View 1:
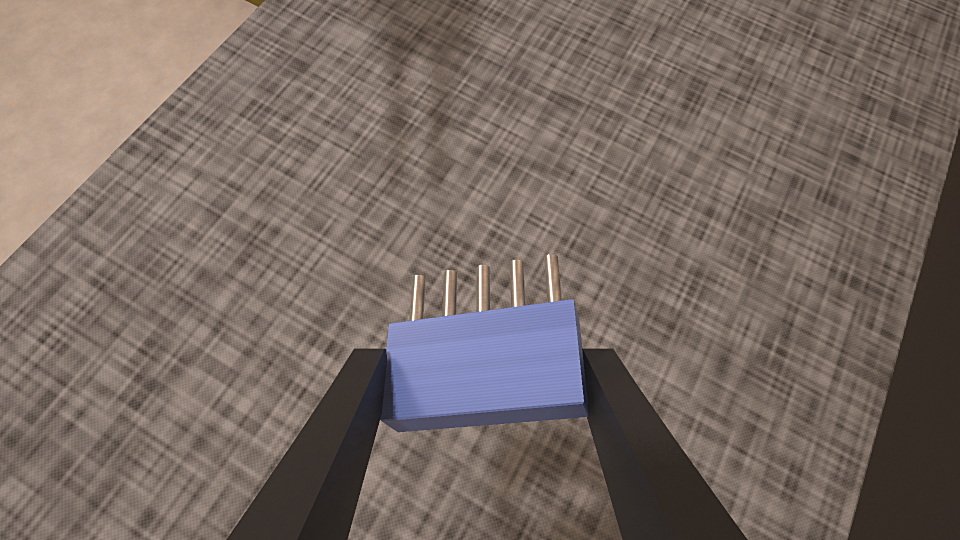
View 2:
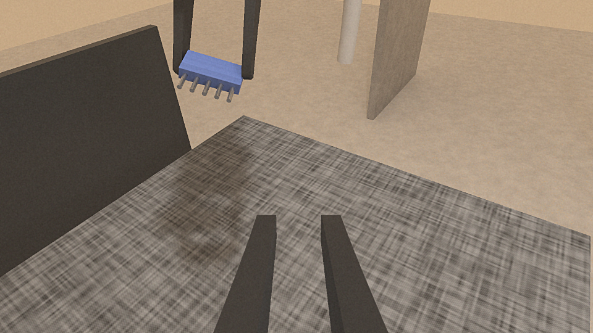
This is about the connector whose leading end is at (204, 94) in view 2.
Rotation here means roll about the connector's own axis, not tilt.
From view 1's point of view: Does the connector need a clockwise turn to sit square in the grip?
Yes
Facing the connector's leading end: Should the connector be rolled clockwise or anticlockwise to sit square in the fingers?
Anticlockwise
